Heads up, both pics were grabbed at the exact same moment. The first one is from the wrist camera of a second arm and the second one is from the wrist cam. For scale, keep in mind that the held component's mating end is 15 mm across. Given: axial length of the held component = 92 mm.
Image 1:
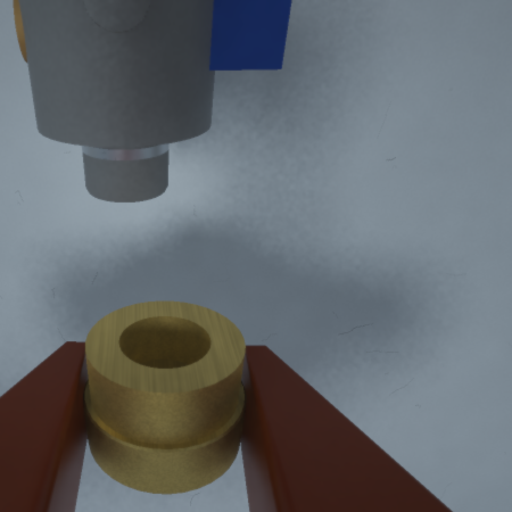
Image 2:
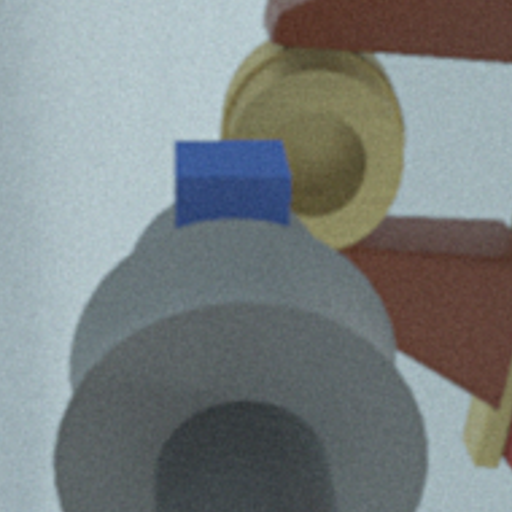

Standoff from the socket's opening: 23.8 mm
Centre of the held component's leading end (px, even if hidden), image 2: (224,258)
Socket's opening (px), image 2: (315,166)
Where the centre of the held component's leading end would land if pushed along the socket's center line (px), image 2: (227,202)
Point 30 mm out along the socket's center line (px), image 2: (324,235)
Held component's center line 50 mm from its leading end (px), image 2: (238,431)
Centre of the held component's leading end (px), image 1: (127,188)
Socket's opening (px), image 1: (164,340)

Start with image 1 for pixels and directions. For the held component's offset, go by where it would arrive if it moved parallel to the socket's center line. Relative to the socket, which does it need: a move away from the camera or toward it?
toward

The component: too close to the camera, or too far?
Too far
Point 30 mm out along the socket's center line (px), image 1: (166,173)
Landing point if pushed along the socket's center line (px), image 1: (131,302)

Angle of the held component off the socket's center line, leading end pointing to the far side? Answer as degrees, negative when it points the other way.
3.3

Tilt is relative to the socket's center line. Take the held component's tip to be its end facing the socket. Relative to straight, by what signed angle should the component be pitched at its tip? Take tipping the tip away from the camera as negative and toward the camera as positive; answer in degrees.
+3.3°
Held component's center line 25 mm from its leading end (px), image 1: (120,20)

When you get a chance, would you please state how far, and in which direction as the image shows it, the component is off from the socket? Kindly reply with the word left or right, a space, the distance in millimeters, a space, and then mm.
left 6.5 mm

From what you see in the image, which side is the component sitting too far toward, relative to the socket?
The left
